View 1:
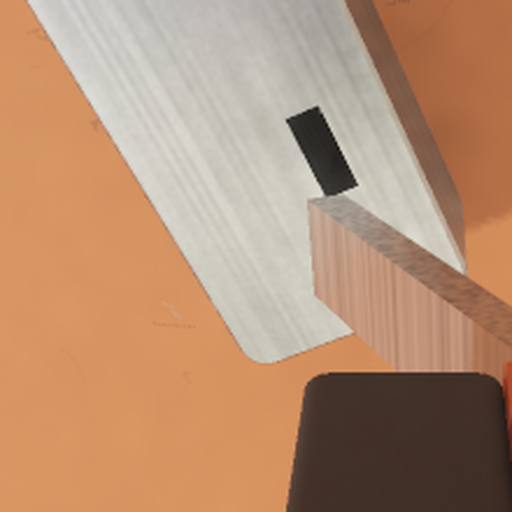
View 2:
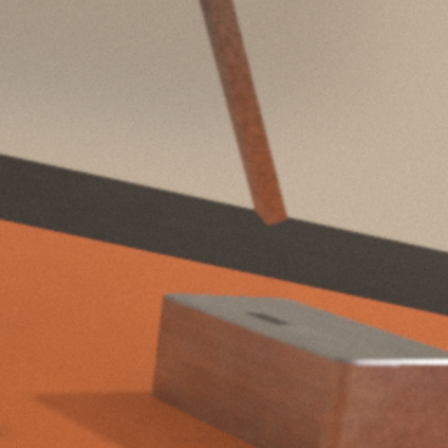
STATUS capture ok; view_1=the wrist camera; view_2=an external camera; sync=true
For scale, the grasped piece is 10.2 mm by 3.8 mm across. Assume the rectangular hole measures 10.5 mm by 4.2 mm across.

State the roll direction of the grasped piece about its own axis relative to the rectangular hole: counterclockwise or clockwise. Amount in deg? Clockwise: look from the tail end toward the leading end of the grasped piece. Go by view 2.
Clockwise, 23 deg
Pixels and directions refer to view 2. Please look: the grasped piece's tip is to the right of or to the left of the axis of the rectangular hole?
Left
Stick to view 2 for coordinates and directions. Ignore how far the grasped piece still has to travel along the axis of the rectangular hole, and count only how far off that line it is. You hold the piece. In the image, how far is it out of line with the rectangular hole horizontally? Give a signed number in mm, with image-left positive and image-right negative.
+2.3 mm
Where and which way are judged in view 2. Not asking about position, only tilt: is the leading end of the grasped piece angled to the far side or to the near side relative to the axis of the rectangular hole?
Far side
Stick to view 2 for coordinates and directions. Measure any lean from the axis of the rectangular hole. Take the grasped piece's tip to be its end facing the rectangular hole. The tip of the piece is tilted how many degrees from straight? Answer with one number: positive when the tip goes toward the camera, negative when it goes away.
-15°
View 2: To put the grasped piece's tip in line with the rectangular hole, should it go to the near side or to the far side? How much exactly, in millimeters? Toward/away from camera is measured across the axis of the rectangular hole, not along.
Near side, 2.0 mm
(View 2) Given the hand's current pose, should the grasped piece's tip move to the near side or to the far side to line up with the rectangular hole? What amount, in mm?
Near side, 2.0 mm
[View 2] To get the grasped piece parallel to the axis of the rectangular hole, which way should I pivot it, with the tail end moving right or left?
Right
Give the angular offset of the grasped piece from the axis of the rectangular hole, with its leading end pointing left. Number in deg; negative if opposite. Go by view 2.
-21
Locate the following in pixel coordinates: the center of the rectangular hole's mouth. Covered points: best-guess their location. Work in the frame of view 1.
(322, 153)
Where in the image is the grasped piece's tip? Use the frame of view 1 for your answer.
(328, 245)
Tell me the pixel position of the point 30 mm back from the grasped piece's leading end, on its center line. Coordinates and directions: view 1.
(457, 347)
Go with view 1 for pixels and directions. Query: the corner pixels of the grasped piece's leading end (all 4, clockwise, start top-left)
(306, 199), (342, 193), (348, 288), (314, 294)
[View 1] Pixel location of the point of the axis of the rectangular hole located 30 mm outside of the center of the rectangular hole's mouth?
(300, 278)
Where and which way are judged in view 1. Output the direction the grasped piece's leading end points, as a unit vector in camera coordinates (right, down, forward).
[-0.41, -0.39, 0.83]
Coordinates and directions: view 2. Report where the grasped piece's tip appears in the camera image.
(271, 214)
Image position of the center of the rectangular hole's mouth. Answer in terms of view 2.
(269, 319)
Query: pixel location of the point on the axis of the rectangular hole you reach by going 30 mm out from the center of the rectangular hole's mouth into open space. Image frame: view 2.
(292, 151)
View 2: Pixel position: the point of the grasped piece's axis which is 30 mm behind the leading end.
(227, 46)
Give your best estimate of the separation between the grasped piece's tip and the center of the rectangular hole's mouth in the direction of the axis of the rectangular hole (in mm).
18.4 mm
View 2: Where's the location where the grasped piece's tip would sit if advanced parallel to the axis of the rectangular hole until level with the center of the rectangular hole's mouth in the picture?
(257, 315)
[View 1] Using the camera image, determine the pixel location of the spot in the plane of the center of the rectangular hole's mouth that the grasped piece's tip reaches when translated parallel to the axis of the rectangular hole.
(338, 173)
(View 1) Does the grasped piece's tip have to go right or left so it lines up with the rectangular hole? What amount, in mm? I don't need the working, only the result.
Left, 2.2 mm
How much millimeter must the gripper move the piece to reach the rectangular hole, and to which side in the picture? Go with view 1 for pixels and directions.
2.2 mm to the left
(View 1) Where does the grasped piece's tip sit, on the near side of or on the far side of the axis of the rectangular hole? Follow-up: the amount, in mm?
Far side, 2.1 mm
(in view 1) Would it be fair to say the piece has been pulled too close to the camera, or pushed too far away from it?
pushed
